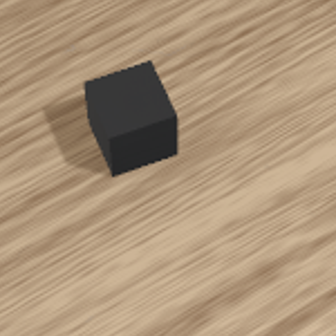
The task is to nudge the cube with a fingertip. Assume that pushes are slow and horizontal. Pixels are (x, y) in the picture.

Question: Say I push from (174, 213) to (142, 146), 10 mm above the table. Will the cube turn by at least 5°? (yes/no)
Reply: no

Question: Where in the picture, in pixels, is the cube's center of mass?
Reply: (131, 119)
